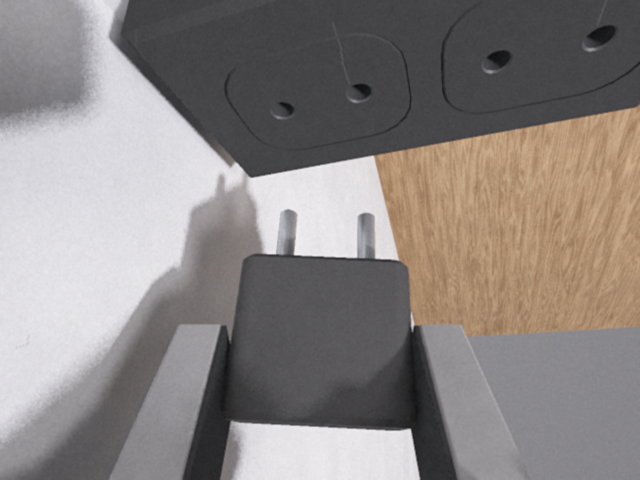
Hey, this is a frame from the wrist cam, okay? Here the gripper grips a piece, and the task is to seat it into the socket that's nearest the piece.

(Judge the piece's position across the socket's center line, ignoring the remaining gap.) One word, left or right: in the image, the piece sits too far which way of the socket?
right

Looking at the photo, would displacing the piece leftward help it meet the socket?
Yes

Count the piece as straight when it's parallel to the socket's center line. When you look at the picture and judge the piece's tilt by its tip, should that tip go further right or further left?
The tip should go further left.

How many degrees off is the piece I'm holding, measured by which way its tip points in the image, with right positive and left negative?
3°

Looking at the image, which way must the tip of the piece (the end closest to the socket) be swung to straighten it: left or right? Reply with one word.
left

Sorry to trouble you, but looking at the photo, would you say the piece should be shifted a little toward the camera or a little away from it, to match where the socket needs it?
toward

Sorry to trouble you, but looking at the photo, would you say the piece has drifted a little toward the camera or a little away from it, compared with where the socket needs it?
away

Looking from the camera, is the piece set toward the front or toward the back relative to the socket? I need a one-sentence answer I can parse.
It is set toward the back.

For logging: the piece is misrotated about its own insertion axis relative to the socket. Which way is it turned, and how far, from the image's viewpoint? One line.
clockwise 17 degrees

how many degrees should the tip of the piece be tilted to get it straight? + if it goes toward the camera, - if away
+4°

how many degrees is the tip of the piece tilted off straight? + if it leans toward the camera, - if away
-4°

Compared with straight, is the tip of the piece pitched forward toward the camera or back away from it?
The tip is pitched back away from the camera.
